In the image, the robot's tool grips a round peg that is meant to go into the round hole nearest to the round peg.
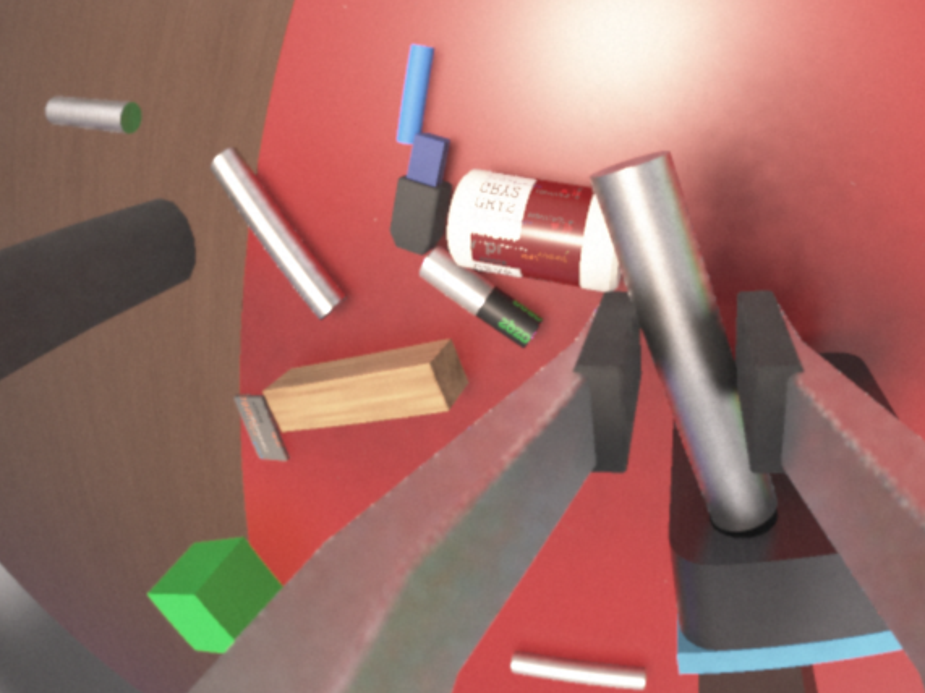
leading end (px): [744, 507]
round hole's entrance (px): [743, 515]
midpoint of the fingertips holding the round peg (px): [688, 335]
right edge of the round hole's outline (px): [778, 514]
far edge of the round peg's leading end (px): [743, 486]
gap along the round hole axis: 1.9 mm
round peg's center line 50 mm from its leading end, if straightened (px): [737, 314]
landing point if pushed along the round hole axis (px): [744, 513]
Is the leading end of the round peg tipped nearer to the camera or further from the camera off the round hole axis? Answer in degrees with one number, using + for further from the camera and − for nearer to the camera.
1
